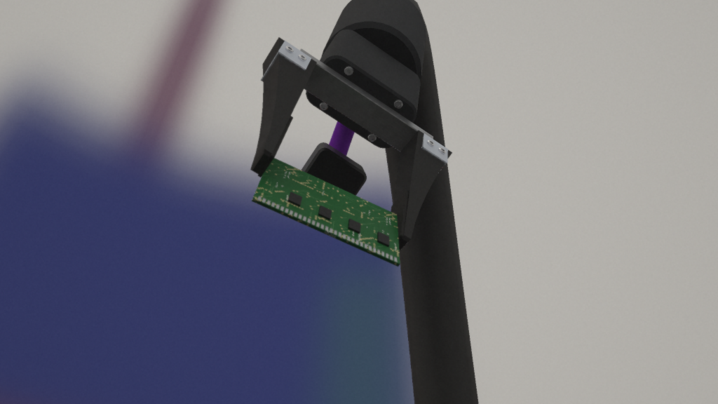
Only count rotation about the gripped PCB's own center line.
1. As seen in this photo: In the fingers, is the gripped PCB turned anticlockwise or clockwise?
anticlockwise
